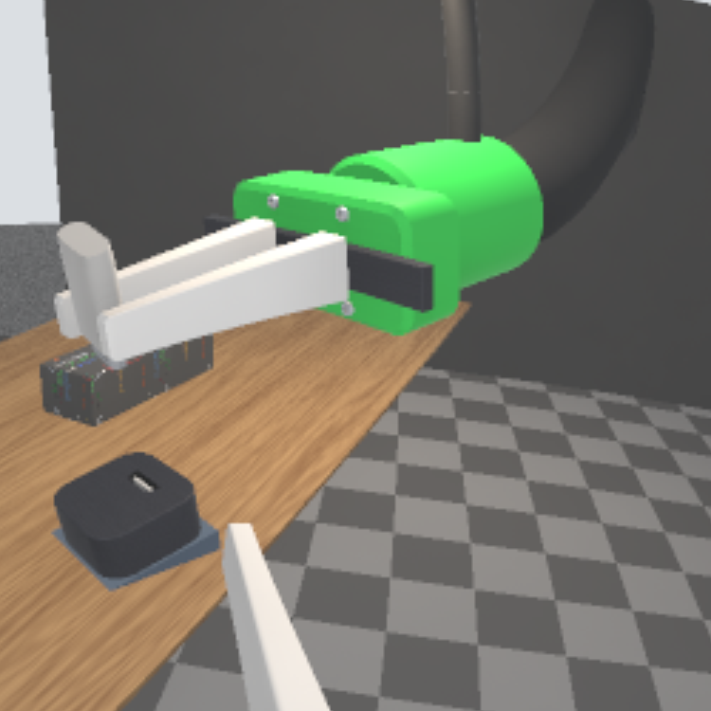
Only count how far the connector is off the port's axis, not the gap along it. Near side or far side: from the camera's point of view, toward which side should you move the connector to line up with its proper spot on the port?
Near side

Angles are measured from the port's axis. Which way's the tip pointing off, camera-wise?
Away from the camera.

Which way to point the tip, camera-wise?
Toward the camera.
